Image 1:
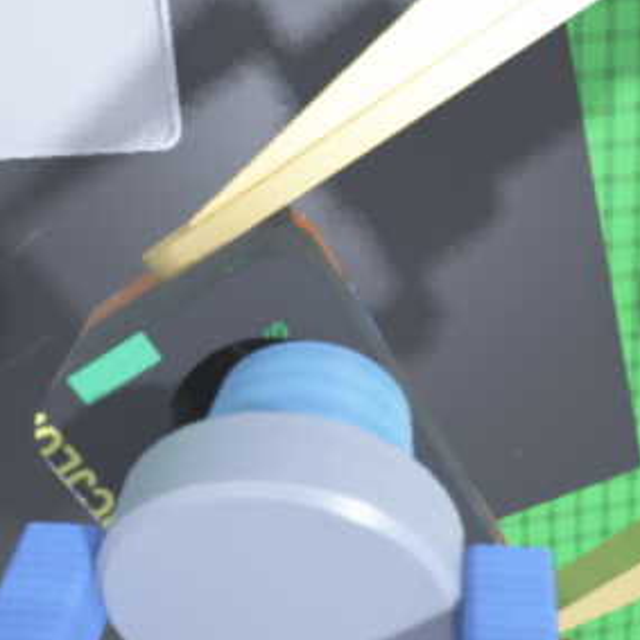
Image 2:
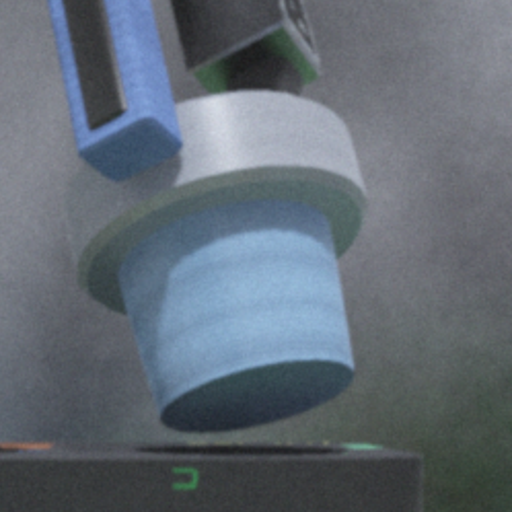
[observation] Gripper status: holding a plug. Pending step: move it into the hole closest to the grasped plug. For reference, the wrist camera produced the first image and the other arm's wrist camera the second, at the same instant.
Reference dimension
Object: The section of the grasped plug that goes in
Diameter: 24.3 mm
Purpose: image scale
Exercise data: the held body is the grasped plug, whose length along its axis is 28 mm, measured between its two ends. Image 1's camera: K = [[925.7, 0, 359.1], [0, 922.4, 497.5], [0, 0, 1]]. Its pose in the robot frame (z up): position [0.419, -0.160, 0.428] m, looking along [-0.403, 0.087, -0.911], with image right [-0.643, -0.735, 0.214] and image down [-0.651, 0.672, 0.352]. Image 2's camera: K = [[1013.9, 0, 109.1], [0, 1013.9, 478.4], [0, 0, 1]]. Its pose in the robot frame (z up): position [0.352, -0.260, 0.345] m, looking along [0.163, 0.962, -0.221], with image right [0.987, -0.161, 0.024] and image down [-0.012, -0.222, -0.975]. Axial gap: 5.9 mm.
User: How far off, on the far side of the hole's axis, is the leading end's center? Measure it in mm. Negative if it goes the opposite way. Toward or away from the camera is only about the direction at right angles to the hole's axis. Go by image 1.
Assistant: -3.9

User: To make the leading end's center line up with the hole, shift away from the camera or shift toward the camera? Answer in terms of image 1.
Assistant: away

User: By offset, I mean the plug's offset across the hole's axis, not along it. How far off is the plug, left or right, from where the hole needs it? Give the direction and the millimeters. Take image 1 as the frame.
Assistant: 5.2 mm right

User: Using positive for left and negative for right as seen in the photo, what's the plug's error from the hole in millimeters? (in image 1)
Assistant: -5.2 mm

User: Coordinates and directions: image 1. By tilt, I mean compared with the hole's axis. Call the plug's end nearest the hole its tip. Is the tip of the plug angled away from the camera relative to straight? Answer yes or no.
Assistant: no

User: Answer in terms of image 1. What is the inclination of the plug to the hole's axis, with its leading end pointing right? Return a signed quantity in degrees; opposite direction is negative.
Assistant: 12

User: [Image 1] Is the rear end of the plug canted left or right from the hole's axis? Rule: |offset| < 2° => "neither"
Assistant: left
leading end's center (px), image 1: [314, 421]
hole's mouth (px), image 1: [270, 436]
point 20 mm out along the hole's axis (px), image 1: [274, 513]
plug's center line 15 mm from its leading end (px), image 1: [296, 517]
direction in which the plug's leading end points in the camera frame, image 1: [0.09, -0.71, 0.70]
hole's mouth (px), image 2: [238, 450]
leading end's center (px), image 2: [256, 399]
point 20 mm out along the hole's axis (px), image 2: [240, 278]
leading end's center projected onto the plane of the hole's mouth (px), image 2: [255, 452]
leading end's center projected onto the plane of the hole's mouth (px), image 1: [311, 402]

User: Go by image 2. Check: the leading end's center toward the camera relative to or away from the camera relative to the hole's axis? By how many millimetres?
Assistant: toward, 6.2 mm

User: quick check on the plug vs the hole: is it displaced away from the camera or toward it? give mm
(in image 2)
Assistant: toward the camera, 6.2 mm
